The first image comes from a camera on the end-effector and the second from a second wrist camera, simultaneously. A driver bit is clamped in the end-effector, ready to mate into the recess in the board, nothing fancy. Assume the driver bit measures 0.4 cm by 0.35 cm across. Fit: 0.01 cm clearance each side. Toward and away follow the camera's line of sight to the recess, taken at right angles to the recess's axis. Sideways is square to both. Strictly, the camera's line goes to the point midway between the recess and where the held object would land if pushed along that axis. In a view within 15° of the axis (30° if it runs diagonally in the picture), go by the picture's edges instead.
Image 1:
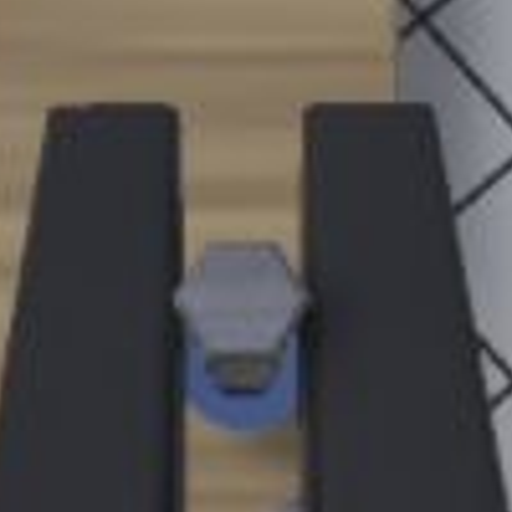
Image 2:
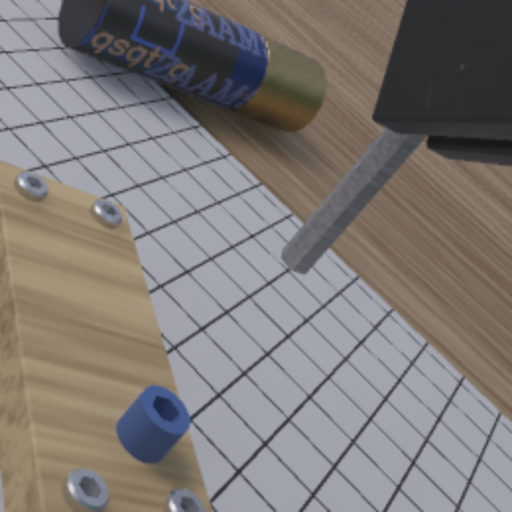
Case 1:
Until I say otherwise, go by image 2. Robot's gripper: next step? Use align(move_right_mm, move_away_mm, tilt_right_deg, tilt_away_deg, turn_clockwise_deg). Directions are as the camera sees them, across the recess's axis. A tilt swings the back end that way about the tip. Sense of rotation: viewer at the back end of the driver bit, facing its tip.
align(0.0, 0.0, 0, 0, 0)
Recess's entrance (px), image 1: (242, 363)
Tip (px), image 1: (242, 346)
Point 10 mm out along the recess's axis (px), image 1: (242, 357)
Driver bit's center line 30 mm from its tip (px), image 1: (242, 315)
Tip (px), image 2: (292, 263)
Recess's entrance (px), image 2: (166, 409)
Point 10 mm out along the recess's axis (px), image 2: (212, 355)
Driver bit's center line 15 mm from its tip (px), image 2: (374, 169)
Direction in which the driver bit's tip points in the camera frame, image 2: [-0.57, 0.75, 0.34]
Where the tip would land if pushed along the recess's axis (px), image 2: (166, 409)
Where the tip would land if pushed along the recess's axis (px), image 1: (242, 363)
